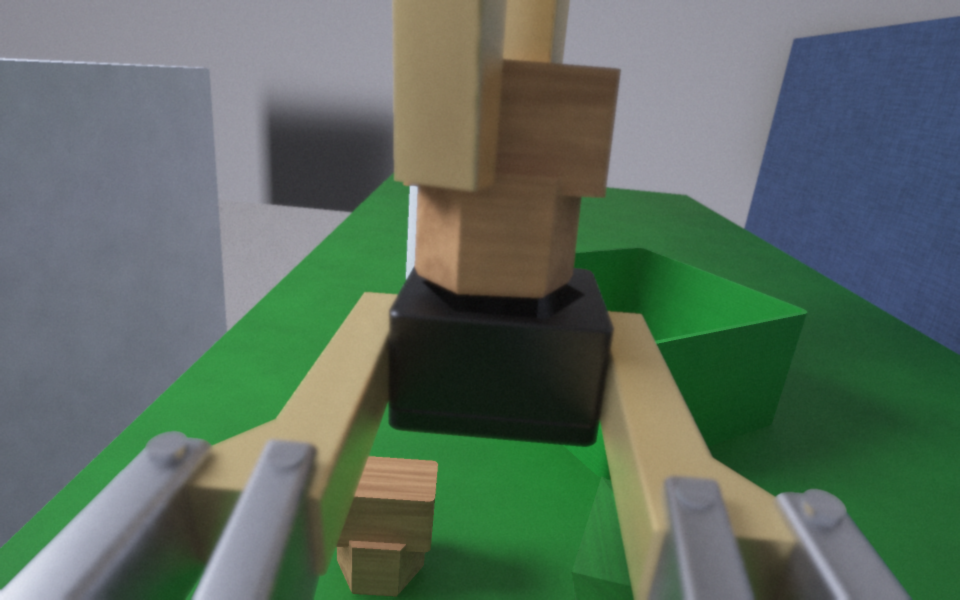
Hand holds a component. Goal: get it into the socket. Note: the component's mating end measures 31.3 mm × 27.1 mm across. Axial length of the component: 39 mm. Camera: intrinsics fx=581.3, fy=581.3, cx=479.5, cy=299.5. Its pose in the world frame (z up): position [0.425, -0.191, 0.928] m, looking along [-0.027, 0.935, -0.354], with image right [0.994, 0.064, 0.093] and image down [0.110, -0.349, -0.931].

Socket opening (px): (503, 288)
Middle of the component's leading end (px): (493, 278)
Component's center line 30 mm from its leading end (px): (505, 119)
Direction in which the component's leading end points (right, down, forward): [-0.07, 0.96, 0.27]
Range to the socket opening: 11.7 cm
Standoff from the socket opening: 2.4 mm
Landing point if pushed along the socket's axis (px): (493, 289)
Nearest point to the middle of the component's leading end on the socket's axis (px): (504, 276)

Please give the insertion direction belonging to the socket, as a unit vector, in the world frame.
[0.03, 0.01, -1.00]

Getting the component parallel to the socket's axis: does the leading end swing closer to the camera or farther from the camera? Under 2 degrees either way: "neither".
Farther

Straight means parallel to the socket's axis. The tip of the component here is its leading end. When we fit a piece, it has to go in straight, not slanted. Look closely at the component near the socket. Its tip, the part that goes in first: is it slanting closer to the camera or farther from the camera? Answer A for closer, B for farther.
A

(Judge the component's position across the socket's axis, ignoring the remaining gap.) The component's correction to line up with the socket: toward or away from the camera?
Away

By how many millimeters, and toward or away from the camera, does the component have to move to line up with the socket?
1.4 mm away from the camera.

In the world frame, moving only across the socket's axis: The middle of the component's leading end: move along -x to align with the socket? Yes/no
No

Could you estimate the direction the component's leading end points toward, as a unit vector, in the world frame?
[0.03, -0.09, -1.00]

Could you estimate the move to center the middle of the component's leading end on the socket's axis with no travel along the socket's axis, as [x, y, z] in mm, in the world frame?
[2.0, 1.4, 0.1]

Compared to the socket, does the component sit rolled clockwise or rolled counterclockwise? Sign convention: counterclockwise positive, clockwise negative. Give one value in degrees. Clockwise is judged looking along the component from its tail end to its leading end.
7

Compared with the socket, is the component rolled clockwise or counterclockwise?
Counterclockwise

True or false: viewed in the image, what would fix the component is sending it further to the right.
True
